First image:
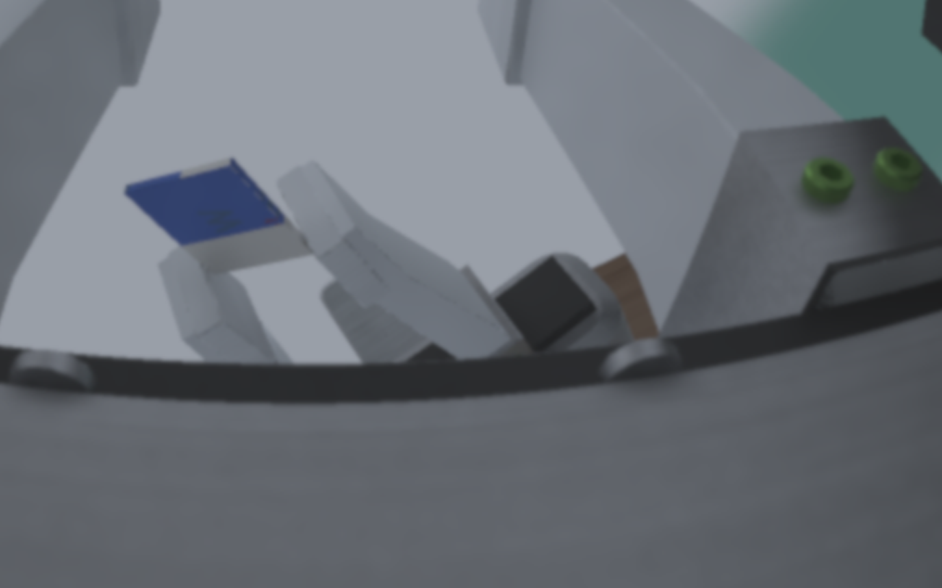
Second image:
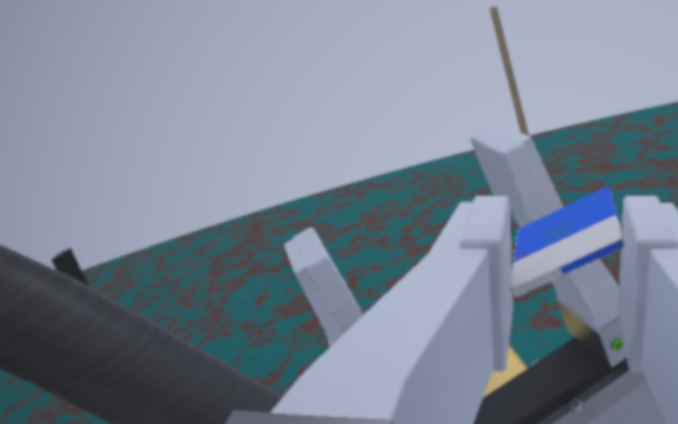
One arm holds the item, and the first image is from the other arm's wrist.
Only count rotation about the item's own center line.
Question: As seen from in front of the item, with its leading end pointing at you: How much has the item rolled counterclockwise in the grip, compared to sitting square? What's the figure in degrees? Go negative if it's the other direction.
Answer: -27.1
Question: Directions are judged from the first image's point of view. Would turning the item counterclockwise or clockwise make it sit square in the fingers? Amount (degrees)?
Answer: counterclockwise, 27.1°
